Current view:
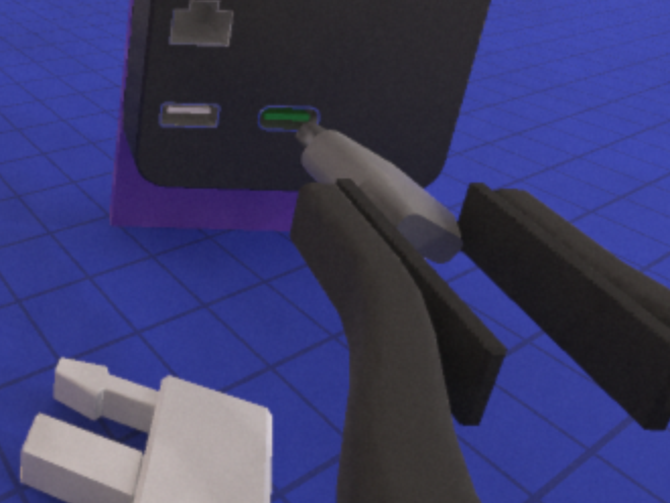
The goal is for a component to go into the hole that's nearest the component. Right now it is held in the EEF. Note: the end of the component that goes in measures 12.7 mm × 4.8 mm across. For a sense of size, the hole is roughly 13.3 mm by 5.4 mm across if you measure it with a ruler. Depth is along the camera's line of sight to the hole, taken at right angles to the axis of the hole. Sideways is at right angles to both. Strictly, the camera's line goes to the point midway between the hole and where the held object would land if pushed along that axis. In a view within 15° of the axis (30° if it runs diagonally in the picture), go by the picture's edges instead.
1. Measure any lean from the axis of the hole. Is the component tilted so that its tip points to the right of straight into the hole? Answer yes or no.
no
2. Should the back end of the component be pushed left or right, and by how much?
Left, 2°
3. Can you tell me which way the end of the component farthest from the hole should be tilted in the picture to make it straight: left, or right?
Left
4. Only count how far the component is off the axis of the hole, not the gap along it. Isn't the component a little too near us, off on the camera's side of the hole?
Yes
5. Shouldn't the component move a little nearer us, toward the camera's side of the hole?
No
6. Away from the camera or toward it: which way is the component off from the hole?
toward
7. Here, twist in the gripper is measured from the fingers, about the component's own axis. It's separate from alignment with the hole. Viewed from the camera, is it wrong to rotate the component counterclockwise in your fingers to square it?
No
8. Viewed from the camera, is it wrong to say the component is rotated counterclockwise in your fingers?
Yes
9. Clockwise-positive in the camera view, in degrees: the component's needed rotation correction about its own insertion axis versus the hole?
-29°
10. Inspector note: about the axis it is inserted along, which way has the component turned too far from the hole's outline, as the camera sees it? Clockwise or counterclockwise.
clockwise
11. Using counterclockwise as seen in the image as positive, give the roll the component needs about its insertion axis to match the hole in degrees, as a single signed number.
29
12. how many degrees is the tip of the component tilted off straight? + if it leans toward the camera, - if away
+3°
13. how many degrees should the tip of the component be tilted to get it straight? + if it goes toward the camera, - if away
-3°
